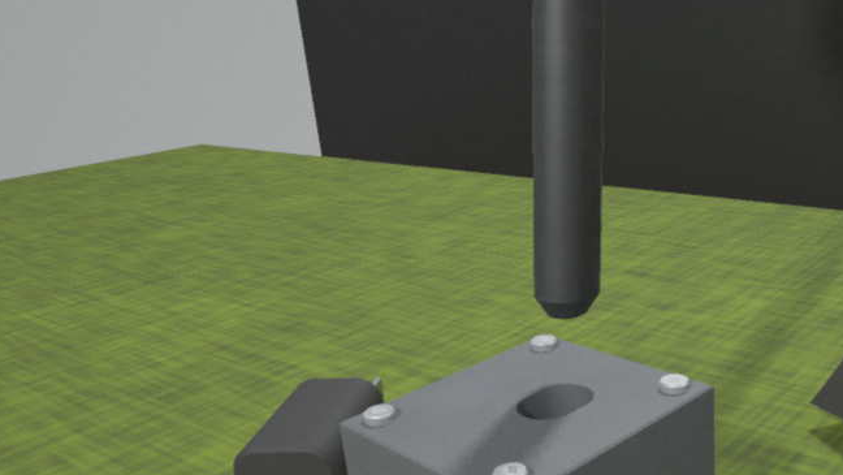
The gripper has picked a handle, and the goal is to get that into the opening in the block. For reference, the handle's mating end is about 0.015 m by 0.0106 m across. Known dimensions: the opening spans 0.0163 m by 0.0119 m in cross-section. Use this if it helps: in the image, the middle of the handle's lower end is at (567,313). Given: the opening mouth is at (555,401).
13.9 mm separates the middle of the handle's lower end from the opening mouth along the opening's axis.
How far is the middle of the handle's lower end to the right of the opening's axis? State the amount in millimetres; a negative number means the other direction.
4

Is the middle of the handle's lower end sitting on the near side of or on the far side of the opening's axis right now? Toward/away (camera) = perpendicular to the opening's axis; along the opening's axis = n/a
far side

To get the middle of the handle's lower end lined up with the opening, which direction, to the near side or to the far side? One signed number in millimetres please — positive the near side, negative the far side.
11

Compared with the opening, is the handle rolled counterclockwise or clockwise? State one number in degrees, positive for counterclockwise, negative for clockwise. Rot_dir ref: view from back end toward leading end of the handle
11

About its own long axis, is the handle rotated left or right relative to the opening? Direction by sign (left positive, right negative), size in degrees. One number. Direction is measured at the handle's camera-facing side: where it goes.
-11

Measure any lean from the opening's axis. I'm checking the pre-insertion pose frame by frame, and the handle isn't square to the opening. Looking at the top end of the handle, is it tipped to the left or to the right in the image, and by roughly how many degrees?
To the right, about 4°

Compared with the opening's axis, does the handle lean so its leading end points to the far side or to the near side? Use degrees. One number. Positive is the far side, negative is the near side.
-4

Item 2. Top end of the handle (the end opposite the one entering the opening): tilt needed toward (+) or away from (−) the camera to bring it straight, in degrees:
4°

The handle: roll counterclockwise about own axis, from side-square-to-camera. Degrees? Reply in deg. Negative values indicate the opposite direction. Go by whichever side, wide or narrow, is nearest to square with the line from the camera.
-34
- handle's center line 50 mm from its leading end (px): (568,51)
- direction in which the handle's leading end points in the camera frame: [-0.02, 0.96, 0.28]
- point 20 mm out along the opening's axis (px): (547,303)
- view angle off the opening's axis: 64°
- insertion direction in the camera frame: [0.05, 0.94, 0.34]
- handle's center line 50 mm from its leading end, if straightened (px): (548,52)
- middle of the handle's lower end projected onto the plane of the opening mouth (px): (572,376)
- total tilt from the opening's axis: 6°
